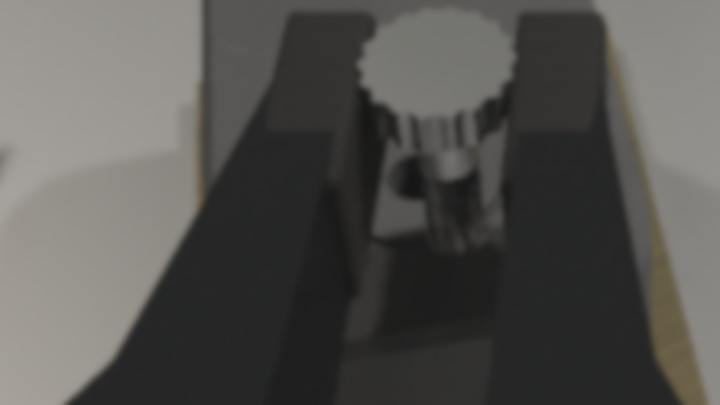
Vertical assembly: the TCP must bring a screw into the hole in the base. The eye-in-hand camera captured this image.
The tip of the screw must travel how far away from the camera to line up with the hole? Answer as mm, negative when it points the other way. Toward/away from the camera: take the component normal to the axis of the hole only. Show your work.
Tip at (457, 235), hole at (417, 176)
Gap along the axis ≈ 1.4 mm
Pushed straight in, it lands at (458, 244)
Its miss has a component of 72.5 px towards the camera
Scale that way ≈ 7.21 px/mm
Offset = 72.5 / 7.21 = 10.1 mm
Final answer: 10.1
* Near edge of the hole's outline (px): (420, 200)
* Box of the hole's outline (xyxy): [386, 153, 449, 200]
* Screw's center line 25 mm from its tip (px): (437, 62)
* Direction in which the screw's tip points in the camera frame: [-0.01, 0.73, 0.68]
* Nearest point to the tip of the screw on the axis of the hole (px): (416, 168)
